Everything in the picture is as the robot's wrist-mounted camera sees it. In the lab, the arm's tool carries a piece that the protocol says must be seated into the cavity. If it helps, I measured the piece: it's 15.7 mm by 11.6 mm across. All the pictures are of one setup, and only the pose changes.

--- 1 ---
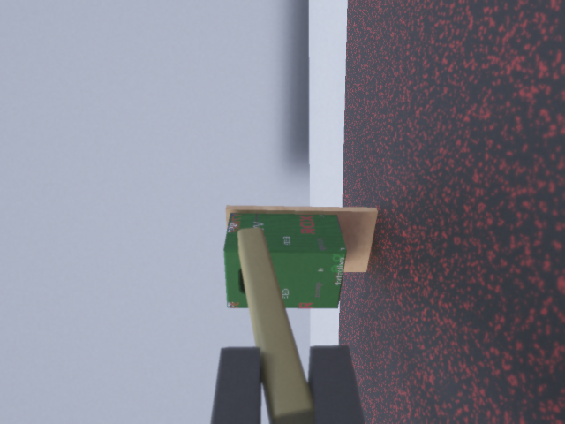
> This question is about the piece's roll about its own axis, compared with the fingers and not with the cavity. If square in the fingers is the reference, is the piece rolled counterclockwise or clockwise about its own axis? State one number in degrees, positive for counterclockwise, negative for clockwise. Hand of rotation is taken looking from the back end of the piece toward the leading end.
-1
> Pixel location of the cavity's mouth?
(252, 280)

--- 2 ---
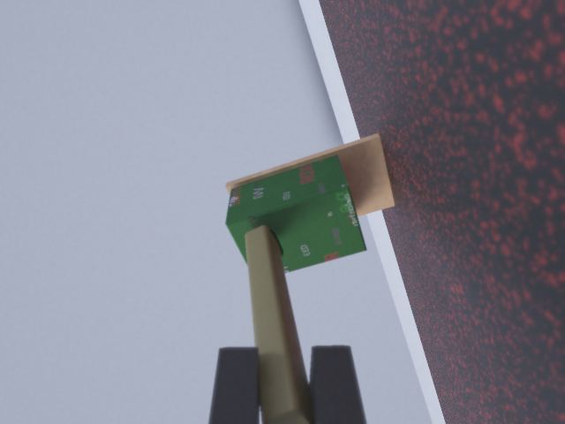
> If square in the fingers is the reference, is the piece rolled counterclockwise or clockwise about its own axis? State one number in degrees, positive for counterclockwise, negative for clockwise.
26
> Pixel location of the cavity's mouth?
(267, 246)
